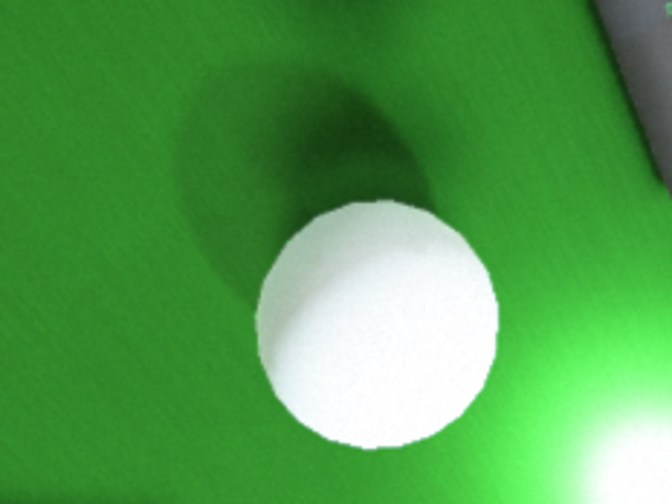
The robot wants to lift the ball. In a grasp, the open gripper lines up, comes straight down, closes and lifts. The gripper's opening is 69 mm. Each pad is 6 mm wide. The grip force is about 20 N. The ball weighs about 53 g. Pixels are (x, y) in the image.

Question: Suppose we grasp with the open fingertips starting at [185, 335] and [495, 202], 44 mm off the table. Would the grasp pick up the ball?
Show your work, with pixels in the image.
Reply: Way in: clear.
The fingers overlap it by 5 mm from their tips.
They meet a corner or a slope.
That's too steep for friction to hold.
Answer: No
